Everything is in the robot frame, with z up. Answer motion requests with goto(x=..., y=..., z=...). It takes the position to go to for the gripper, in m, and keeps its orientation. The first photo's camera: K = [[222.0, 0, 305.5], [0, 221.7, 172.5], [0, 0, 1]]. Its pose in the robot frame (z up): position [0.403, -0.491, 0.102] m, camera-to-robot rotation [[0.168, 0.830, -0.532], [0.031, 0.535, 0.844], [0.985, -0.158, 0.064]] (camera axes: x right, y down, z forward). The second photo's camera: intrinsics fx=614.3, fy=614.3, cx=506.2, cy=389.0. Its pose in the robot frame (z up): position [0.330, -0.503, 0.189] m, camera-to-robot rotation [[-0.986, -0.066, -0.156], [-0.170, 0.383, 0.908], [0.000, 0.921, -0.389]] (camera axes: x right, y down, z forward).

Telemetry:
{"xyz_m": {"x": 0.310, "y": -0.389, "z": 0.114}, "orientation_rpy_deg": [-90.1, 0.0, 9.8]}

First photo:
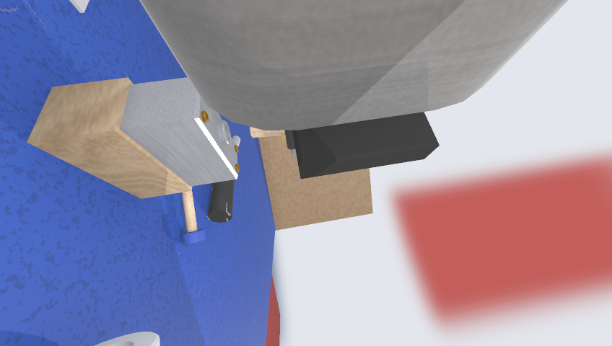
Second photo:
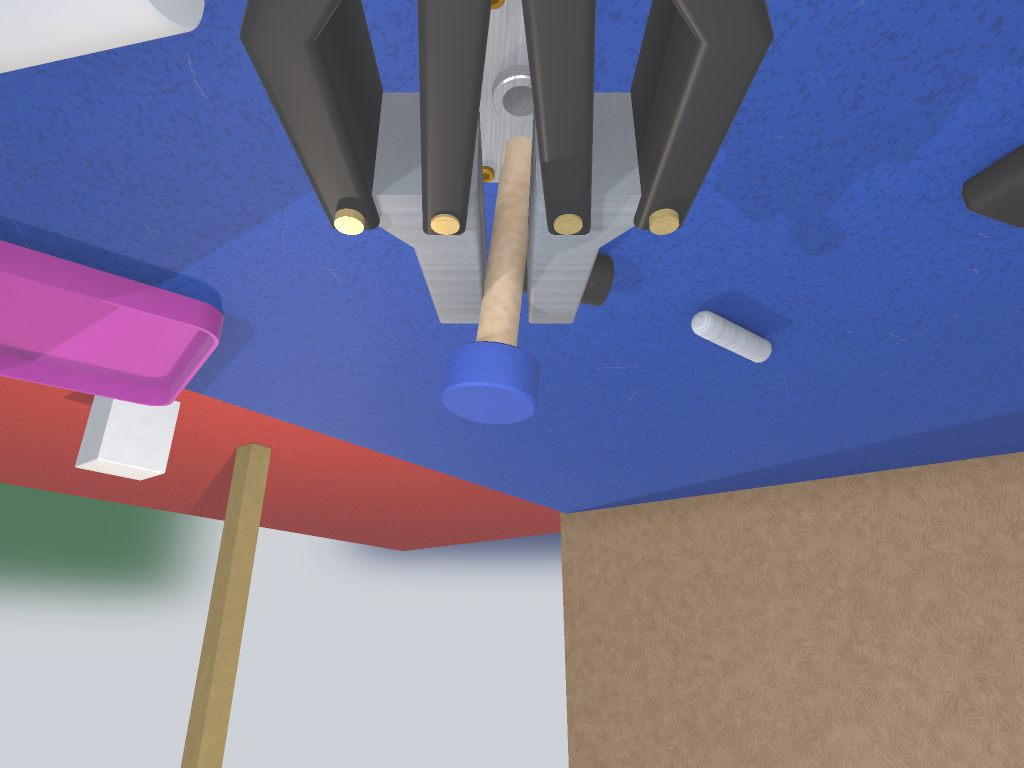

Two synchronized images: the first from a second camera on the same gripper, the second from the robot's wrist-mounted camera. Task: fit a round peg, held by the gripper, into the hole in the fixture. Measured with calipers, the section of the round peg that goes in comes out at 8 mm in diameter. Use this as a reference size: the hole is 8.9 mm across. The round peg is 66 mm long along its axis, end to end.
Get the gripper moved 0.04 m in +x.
goto(x=0.350, y=-0.389, z=0.114)
